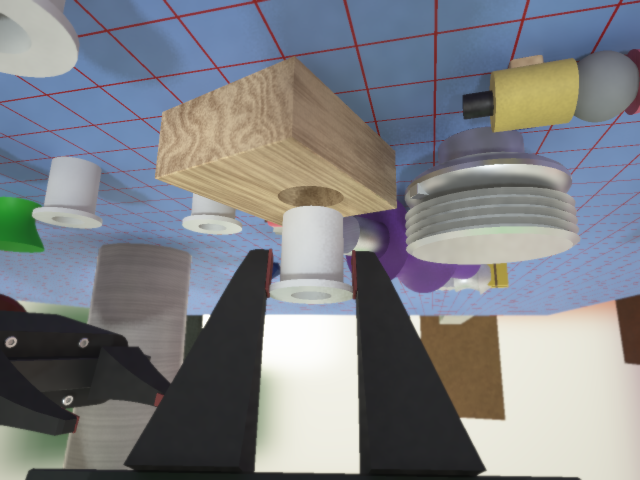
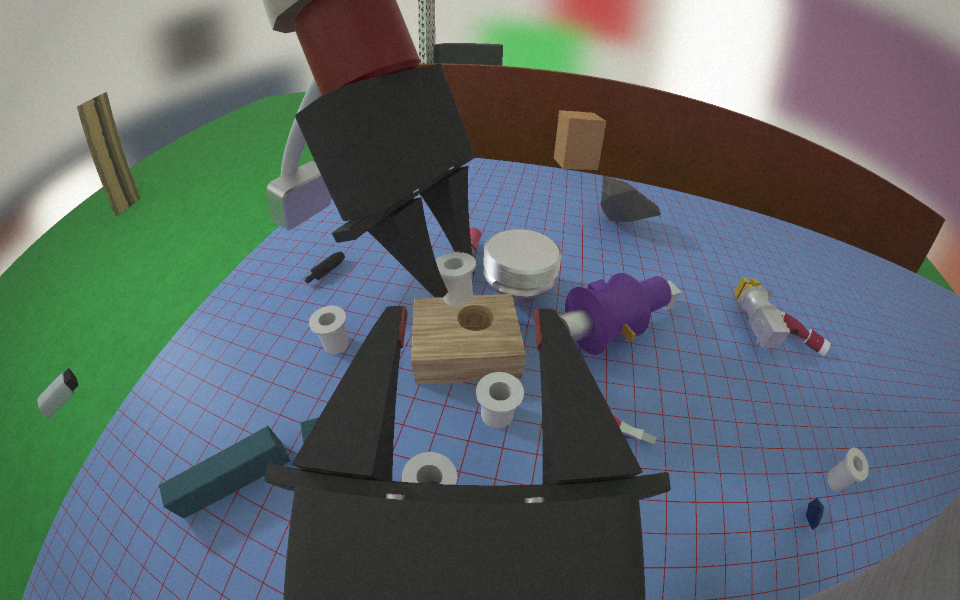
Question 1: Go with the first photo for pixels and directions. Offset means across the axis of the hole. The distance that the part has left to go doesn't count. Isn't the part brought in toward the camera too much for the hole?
Yes

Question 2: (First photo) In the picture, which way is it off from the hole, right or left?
right

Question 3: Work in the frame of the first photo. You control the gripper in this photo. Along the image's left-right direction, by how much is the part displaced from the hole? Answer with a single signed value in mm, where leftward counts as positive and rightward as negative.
-0.9 mm

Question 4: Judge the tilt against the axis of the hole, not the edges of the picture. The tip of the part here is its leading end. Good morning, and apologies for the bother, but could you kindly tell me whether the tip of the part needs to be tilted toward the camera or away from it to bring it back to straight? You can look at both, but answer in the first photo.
Toward
